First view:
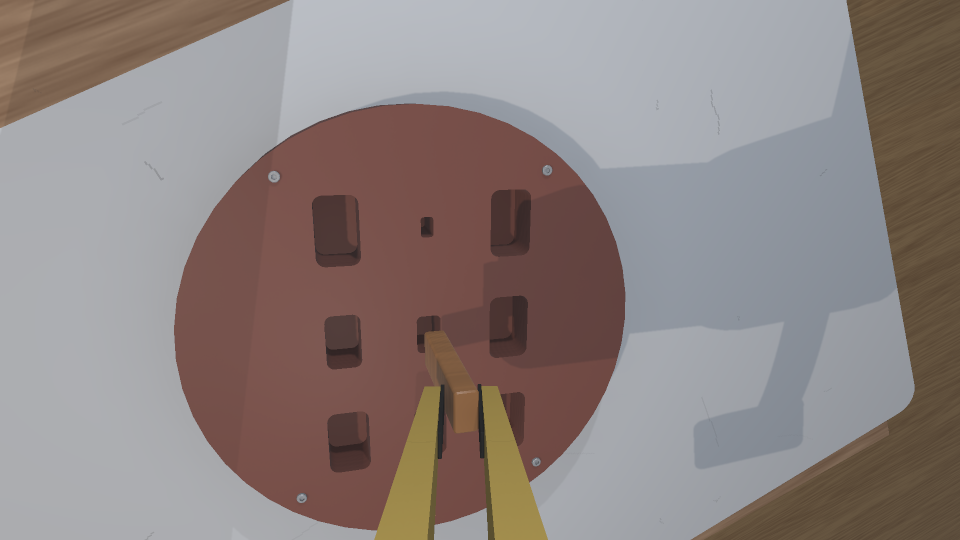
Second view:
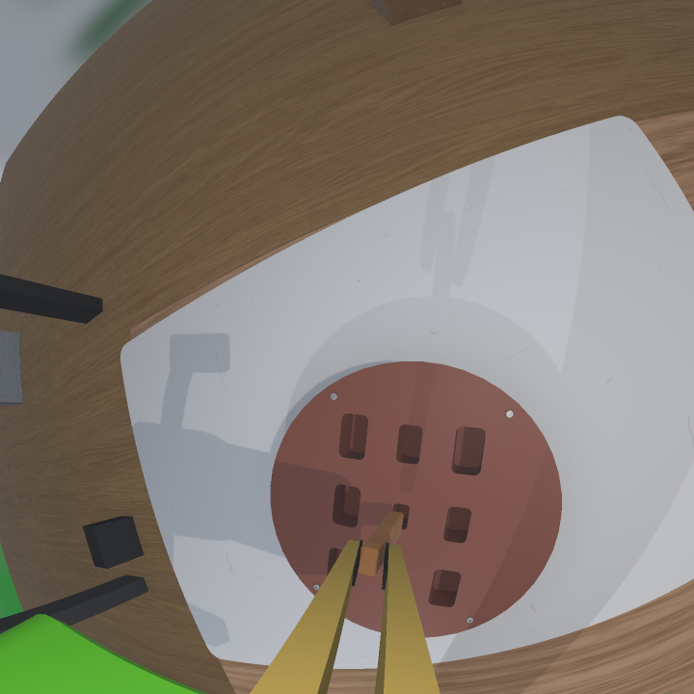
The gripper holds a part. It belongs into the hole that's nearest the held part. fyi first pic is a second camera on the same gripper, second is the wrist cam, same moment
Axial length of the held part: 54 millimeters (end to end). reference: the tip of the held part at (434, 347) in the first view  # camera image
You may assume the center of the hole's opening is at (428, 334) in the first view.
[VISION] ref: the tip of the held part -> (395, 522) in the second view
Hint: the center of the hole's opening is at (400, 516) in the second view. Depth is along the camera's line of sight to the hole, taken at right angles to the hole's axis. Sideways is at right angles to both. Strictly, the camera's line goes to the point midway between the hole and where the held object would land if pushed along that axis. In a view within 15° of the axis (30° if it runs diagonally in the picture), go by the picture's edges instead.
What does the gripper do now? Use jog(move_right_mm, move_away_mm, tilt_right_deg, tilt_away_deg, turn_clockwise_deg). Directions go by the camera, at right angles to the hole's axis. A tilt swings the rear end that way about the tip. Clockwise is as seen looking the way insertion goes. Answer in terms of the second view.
jog(0.3, 0.6, 0, 0, 0)

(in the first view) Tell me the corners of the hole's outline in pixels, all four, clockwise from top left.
(416, 317), (440, 314), (440, 351), (417, 353)

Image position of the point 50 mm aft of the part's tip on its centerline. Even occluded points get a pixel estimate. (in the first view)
(464, 407)

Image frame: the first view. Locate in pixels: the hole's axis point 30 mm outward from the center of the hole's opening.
(443, 363)

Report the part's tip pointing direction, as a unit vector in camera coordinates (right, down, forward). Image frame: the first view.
[-0.26, -0.26, 0.93]

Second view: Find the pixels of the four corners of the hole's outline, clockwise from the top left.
(393, 502), (410, 505), (406, 530), (390, 527)

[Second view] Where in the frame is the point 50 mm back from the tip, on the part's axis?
(370, 558)

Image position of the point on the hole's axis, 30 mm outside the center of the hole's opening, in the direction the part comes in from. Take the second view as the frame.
(388, 534)

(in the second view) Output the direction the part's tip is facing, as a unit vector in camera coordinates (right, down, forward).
[0.35, 0.10, 0.93]

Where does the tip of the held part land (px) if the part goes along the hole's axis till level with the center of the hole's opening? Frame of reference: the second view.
(400, 515)

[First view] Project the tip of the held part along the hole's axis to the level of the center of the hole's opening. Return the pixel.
(429, 335)
